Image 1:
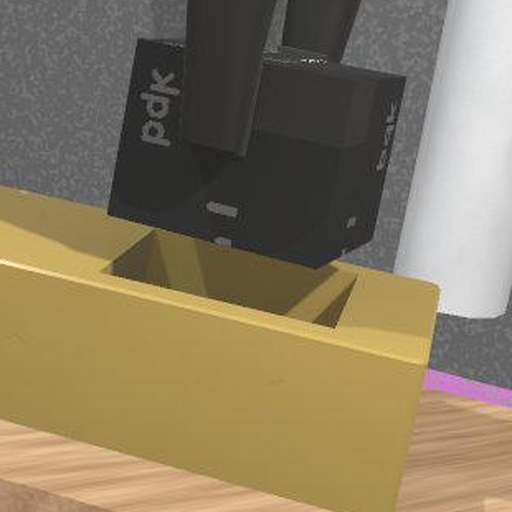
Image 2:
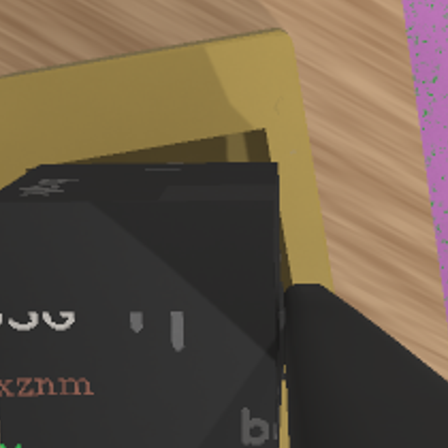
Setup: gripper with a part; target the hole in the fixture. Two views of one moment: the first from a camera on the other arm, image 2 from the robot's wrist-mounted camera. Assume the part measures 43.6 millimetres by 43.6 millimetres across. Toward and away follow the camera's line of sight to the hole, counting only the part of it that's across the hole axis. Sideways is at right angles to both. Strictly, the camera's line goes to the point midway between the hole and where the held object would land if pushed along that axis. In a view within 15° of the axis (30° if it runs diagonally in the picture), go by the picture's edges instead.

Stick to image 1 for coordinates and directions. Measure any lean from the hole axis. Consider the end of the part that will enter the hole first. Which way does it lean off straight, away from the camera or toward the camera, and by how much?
Toward the camera, 2°
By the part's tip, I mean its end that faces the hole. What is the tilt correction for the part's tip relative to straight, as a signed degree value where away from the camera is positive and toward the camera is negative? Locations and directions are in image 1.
+2°
